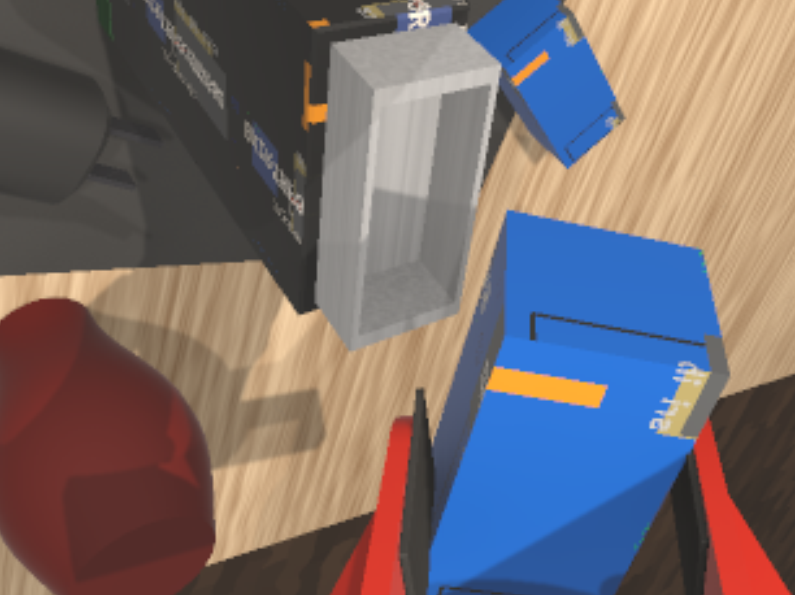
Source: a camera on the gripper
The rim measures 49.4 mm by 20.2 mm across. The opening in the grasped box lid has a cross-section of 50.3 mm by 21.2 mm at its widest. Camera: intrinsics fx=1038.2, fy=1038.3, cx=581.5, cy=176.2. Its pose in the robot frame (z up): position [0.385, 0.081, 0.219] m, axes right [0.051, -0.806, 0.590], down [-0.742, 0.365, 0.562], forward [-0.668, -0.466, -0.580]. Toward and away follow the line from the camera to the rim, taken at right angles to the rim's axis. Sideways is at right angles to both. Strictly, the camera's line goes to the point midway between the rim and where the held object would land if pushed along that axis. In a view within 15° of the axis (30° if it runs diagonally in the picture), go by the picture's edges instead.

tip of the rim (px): [421, 216]
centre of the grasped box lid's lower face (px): [547, 378]
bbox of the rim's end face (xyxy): [350, 64, 501, 352]
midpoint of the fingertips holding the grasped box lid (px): [551, 430]
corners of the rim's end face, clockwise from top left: [374, 90], [501, 64], [458, 313], [350, 352]
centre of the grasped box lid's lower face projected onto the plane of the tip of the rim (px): [430, 240]
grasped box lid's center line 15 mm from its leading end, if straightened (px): [613, 457]
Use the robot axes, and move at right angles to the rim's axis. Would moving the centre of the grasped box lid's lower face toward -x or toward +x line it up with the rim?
+x
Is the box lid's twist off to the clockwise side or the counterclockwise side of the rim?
clockwise
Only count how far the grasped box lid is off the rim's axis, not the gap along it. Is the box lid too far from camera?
Yes
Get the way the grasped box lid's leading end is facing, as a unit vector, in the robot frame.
[-0.11, -0.55, -0.83]
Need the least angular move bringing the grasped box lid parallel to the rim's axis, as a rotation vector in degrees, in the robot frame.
[34, -7, 0]
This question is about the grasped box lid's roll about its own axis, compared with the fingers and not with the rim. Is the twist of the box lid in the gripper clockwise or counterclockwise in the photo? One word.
clockwise
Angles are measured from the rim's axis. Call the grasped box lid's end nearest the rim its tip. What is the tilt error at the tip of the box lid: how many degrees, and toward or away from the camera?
22° away from the camera
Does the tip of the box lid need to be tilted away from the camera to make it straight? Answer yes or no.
no
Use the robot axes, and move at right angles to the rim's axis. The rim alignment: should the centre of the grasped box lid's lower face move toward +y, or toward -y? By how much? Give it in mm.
+y, 1 mm
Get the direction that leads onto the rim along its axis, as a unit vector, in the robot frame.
[0.00, 0.00, -1.00]
